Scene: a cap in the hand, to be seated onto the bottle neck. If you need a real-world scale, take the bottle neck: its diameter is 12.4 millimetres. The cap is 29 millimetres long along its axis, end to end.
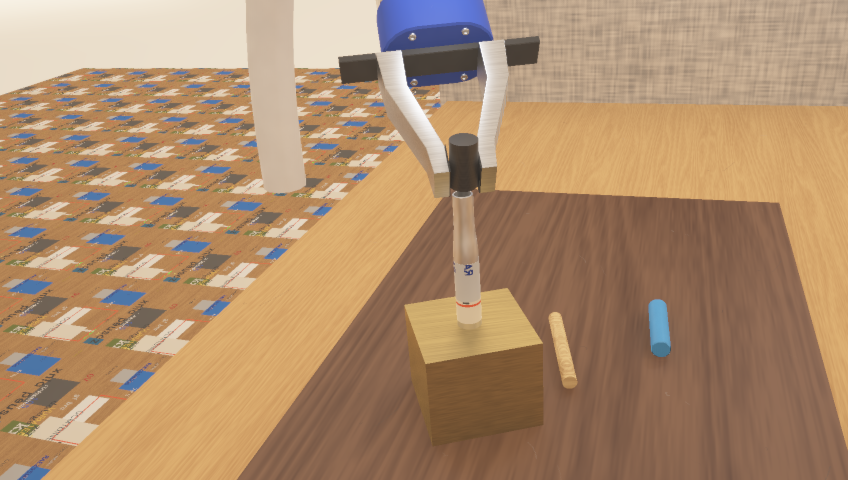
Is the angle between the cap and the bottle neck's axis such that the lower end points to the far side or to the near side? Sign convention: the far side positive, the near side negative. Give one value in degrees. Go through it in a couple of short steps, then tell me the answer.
Lower end at (463, 185)
20 mm back along its center line: (463, 154)
If it were straight, that would be at (461, 152)
The difference has a component of 1.7 px to the near side
At about 0.57 px/mm, that's 1.7 / 0.57 = 3.0 mm
Its back end leans asin(3.0 / 20) = 9° that way, so its lower end points to the far side
Answer: 9

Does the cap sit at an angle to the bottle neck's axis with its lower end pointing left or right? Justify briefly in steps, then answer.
Lower end at (463, 185)
20 mm back along its center line: (463, 154)
If it were straight, that would be at (461, 152)
The difference has a component of 1.7 px right
At about 1.76 px/mm, that's 1.7 / 1.76 = 1.0 mm
Its back end leans asin(1.0 / 20) = 3° that way, so its lower end points left
Answer: left
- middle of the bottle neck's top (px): (462, 193)
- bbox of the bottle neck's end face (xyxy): [452, 189, 473, 197]
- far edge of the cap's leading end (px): (463, 178)
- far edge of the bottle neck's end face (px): (462, 189)
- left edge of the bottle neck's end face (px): (451, 194)
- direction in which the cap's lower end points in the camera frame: [0.03, 0.83, 0.55]
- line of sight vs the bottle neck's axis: 68°
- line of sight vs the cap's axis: 60°
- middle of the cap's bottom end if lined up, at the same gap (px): (462, 186)
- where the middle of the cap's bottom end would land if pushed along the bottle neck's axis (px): (464, 192)
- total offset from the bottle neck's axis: 1.8 mm
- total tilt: 9°
